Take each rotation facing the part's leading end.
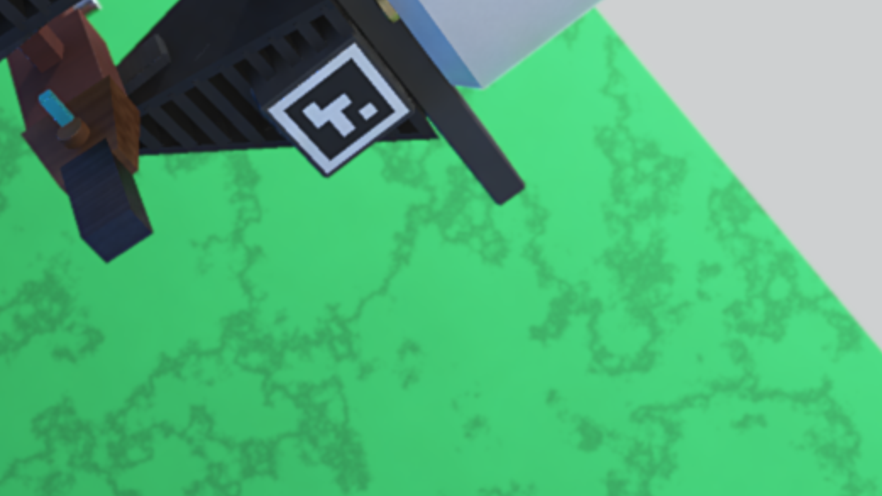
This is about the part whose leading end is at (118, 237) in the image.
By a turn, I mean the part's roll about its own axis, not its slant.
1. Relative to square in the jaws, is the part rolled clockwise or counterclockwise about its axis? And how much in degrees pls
clockwise, 6°
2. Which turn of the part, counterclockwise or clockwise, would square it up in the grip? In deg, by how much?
counterclockwise, 6°
